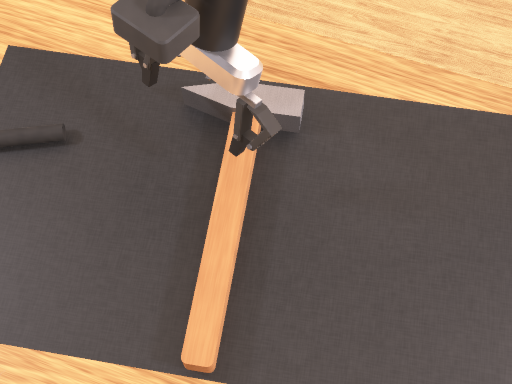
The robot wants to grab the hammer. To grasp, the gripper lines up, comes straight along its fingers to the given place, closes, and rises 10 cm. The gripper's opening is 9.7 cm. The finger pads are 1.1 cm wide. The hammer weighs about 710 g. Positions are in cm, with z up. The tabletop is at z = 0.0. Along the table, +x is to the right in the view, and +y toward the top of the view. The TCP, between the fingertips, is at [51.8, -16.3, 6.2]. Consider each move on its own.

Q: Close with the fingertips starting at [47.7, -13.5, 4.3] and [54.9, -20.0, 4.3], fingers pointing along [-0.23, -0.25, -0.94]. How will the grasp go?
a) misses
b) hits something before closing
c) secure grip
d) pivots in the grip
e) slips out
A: a

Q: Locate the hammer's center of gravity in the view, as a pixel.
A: [250, 119]

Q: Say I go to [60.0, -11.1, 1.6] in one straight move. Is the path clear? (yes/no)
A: yes
